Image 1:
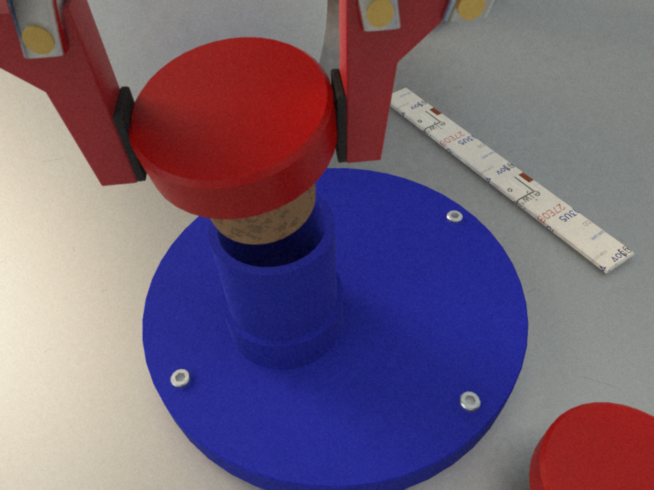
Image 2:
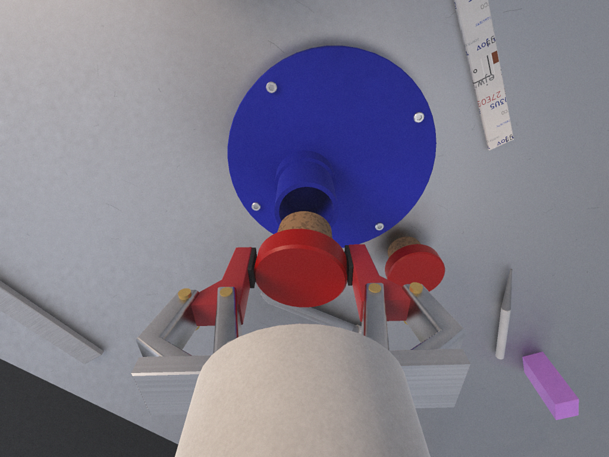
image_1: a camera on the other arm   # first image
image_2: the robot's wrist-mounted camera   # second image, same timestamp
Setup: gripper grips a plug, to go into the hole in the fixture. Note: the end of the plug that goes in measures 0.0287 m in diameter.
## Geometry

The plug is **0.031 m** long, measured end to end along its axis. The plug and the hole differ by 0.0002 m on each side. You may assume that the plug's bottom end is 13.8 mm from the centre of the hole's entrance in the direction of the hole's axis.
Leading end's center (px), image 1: (262, 198)
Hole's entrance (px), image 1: (271, 225)
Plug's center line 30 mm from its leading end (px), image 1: (230, 106)
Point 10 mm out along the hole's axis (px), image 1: (267, 198)
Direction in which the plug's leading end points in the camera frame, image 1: [0.10, 0.51, 0.86]
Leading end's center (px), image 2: (305, 232)
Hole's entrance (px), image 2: (306, 212)
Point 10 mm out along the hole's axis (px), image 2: (306, 221)
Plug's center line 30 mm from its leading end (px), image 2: (300, 278)
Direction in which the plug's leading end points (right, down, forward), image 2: [0.07, -0.65, 0.75]
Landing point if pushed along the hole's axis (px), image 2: (304, 218)
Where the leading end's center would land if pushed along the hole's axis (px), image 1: (268, 236)
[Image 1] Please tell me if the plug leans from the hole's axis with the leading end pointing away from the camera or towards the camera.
Away
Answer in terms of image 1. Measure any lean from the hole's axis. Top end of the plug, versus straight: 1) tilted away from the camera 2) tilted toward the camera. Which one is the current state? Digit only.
2
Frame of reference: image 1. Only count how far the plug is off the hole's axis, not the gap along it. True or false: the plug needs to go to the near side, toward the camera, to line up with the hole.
False
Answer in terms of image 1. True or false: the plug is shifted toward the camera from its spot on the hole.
True
